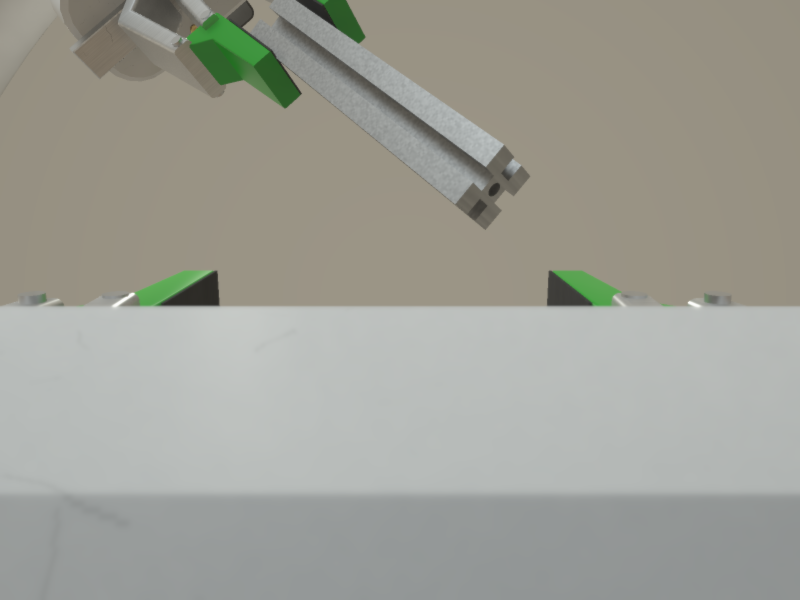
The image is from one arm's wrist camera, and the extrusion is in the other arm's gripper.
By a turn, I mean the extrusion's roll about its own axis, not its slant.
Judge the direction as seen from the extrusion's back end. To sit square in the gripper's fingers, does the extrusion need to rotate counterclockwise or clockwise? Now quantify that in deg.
14.1° counterclockwise
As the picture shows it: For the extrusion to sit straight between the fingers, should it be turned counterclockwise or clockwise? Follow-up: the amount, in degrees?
14.1° clockwise
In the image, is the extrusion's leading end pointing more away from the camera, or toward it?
Toward
